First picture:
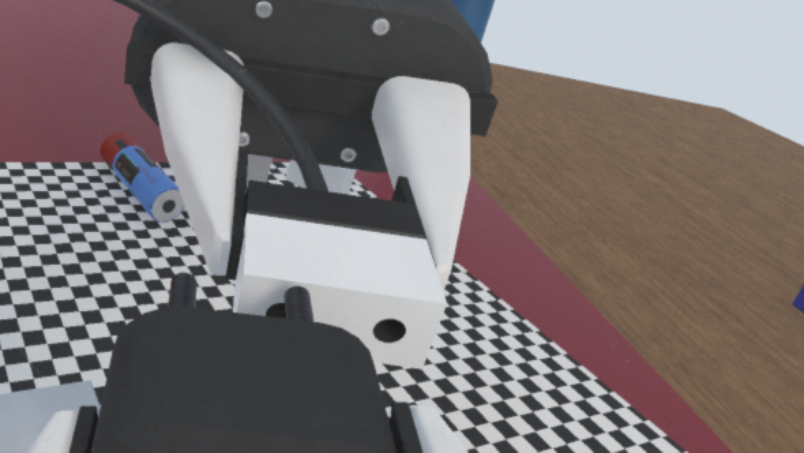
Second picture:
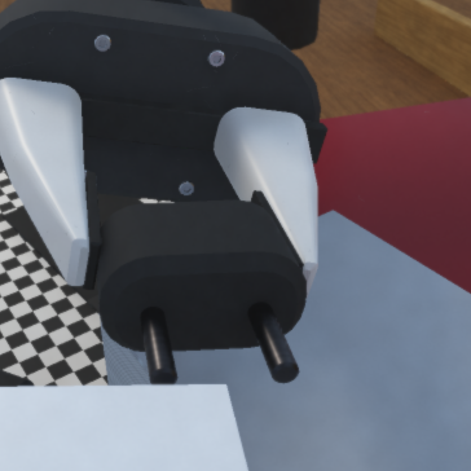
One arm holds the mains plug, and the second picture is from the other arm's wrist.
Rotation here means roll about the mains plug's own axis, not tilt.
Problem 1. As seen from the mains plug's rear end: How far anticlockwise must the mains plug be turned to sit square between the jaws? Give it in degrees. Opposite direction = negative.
10

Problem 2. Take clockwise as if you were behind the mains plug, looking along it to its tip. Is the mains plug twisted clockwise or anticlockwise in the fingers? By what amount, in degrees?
Clockwise, 10°

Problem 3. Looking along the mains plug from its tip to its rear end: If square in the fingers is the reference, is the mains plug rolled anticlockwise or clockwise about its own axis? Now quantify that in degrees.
Anticlockwise, 10°

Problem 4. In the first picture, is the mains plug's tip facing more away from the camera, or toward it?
Away
